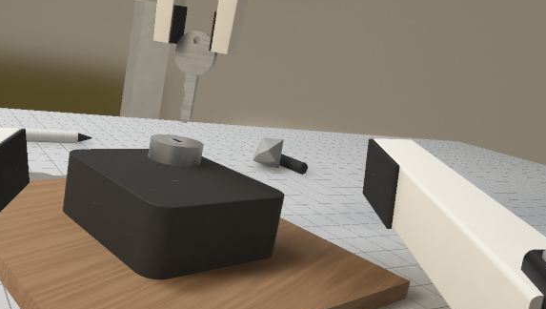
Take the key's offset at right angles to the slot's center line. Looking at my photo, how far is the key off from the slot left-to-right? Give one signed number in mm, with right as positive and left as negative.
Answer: +2 mm
